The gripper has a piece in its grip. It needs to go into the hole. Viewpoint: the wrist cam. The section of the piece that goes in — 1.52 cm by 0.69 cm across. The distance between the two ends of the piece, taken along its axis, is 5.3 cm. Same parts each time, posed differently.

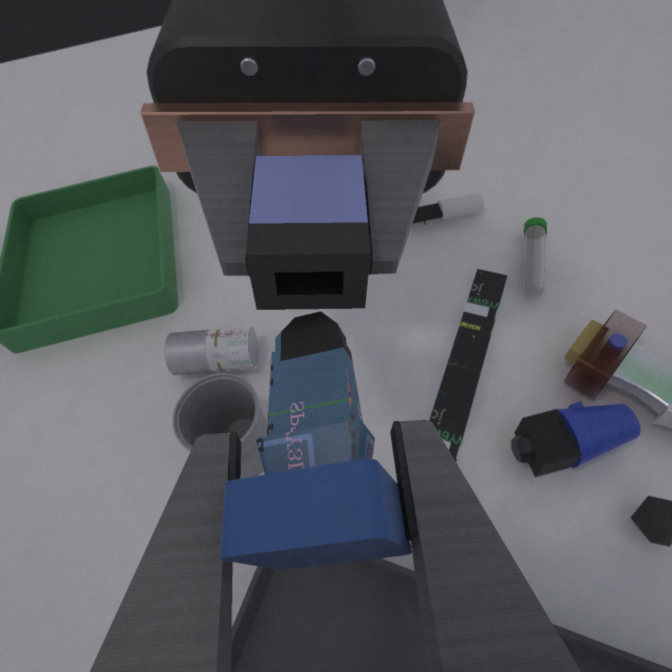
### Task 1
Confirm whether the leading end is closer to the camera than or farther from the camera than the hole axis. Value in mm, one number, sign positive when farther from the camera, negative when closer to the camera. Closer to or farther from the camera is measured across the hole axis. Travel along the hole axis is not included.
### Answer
0.8
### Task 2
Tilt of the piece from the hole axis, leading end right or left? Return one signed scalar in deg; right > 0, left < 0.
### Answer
-3
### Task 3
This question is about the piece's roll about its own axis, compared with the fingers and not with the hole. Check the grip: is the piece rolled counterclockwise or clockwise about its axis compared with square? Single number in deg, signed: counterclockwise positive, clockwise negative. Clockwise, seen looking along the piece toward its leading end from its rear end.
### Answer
18
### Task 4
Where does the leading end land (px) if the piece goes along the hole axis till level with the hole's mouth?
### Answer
(309,285)
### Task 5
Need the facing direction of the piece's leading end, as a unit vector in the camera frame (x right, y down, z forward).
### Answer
[-0.08, -0.86, 0.51]

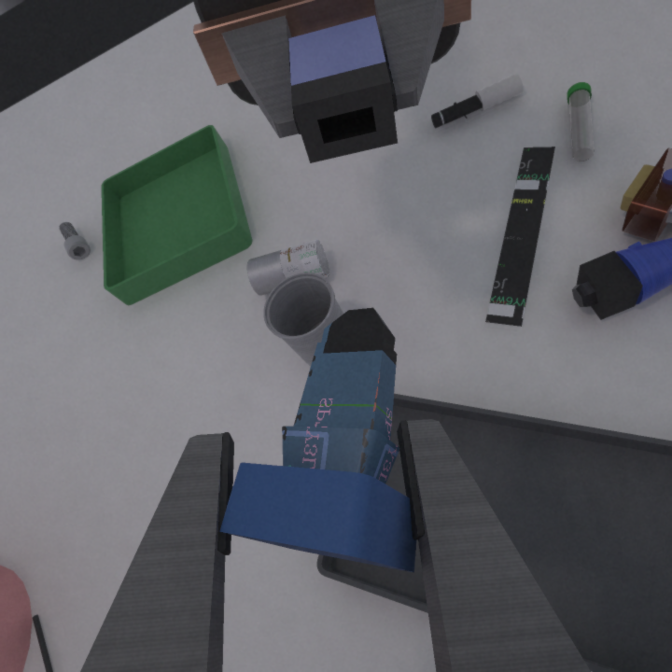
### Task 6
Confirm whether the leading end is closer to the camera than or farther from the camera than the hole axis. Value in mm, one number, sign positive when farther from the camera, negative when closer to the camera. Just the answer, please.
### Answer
1.2
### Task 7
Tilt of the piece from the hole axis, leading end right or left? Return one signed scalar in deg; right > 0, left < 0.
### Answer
15
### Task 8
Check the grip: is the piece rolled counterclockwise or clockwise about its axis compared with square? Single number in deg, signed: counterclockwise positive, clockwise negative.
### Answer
30
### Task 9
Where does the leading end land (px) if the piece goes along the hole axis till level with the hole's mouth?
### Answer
(340,130)
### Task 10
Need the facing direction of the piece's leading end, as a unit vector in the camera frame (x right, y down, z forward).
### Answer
[0.18, -0.88, 0.43]

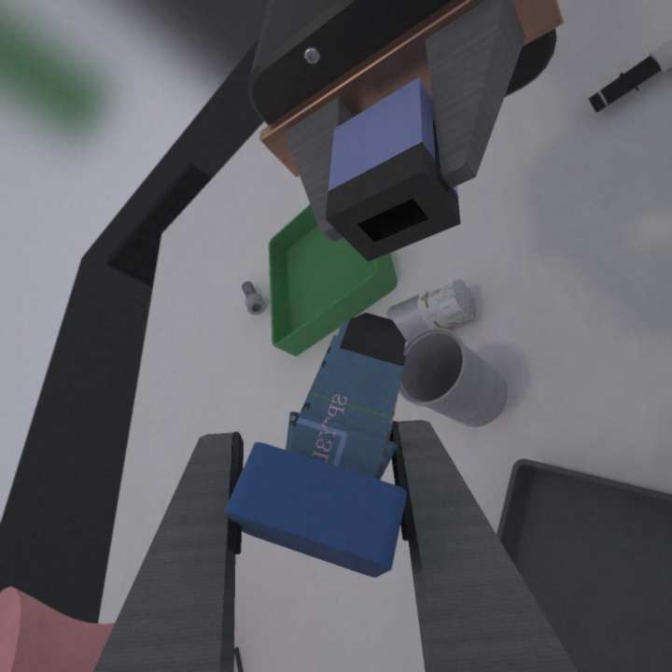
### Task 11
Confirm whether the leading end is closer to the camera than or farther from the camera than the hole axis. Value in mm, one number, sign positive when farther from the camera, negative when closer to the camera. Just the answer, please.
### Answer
2.3
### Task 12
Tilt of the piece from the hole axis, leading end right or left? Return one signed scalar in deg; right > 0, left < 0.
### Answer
14
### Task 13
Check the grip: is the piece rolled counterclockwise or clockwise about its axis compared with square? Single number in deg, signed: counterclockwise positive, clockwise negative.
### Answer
-1
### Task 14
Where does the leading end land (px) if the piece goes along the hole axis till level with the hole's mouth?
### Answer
(380,227)
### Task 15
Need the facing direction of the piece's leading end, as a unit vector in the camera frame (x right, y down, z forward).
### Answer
[0.29, -0.83, 0.48]

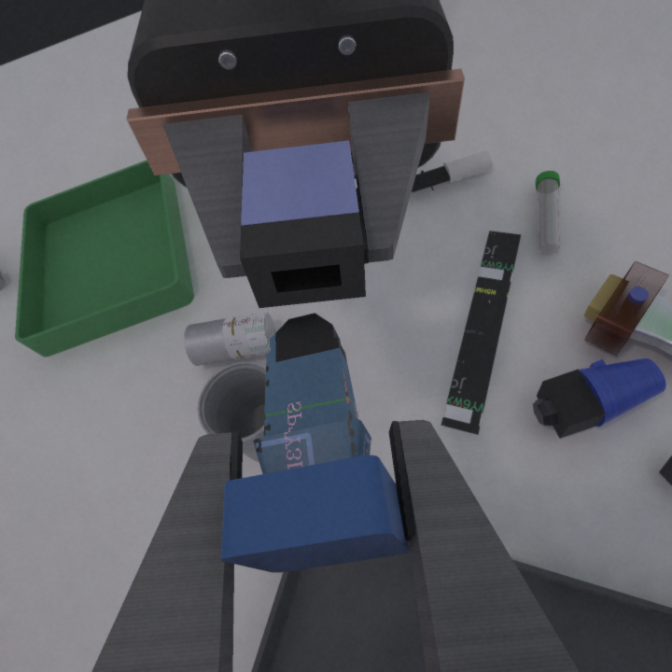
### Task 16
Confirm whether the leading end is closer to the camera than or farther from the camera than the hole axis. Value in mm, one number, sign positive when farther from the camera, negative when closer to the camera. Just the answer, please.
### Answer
0.8
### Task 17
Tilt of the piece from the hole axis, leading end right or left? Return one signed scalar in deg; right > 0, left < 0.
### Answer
-2
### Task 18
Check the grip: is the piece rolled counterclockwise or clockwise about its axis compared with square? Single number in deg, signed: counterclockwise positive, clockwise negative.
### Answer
15
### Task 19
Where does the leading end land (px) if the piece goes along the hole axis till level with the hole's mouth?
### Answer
(301,281)
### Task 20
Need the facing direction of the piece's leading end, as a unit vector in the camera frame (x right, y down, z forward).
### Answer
[-0.11, -0.84, 0.53]

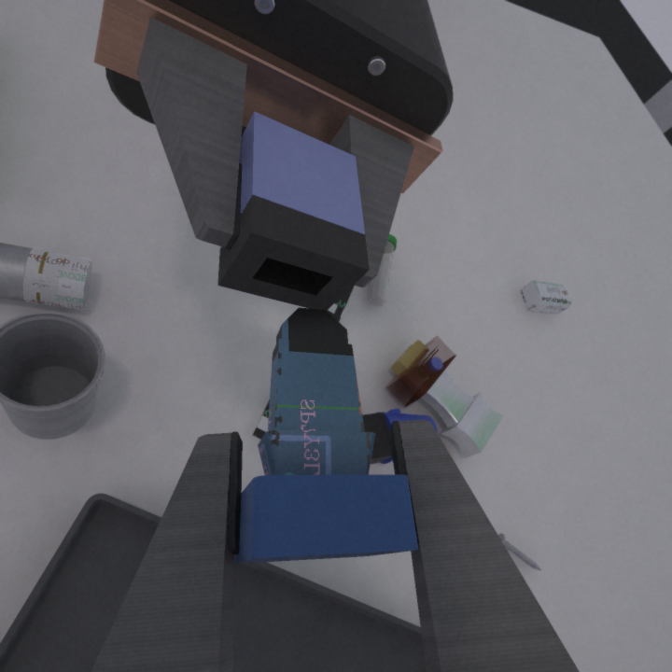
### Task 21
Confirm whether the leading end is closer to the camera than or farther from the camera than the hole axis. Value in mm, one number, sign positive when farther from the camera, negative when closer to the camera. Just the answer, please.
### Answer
4.3
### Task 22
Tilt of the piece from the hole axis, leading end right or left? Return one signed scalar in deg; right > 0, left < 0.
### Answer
0
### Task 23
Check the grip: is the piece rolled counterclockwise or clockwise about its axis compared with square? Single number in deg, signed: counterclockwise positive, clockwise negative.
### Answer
-16
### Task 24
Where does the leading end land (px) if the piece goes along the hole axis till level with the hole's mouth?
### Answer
(309,287)
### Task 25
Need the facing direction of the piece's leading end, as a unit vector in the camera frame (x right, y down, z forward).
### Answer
[-0.06, -0.90, 0.44]

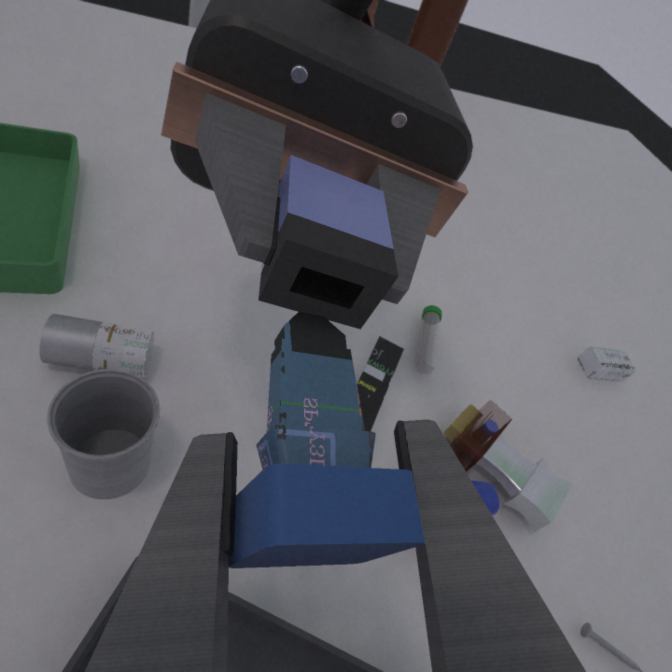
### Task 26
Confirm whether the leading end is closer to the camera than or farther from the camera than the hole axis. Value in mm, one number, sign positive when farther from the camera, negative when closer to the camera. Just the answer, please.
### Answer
1.4
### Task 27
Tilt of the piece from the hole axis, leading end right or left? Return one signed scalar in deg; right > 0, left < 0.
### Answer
-3
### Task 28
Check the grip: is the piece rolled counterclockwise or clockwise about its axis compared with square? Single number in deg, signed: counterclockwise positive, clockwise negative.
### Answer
-23
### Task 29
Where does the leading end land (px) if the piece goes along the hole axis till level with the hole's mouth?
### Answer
(309,293)
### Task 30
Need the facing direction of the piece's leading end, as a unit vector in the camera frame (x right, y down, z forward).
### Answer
[-0.08, -0.86, 0.51]

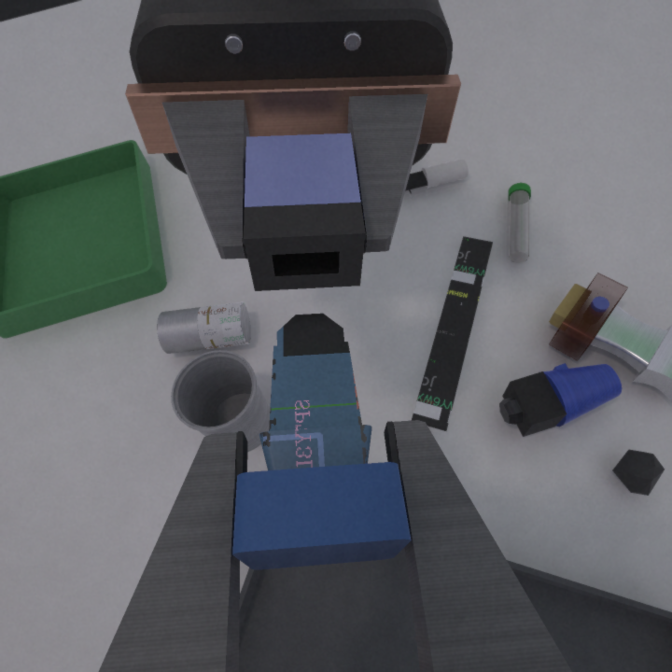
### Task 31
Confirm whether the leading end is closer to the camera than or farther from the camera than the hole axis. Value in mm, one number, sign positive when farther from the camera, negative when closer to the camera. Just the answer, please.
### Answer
0.0
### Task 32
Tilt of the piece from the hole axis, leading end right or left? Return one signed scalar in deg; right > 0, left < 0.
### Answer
0
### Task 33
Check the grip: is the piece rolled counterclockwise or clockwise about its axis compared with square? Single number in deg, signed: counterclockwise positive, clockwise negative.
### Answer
0
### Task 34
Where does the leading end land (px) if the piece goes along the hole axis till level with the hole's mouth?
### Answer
(306,264)
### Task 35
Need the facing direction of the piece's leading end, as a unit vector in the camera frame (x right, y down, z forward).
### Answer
[-0.08, -0.86, 0.51]
